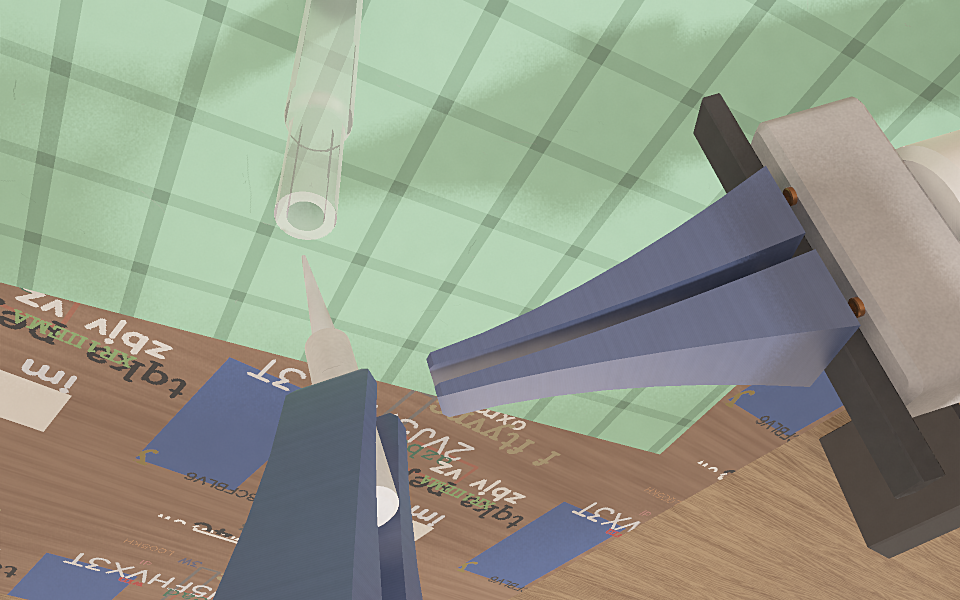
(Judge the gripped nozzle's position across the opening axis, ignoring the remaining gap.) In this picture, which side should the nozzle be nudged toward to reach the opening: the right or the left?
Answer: It should be nudged toward the left.
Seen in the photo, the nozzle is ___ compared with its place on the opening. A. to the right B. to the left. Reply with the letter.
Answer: A
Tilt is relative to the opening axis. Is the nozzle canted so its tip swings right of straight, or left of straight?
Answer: Left
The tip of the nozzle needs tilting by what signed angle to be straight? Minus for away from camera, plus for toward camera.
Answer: +15.3°
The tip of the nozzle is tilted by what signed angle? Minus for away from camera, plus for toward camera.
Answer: -15.3°
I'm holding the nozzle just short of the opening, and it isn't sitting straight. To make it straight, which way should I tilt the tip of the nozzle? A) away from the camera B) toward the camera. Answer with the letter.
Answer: B
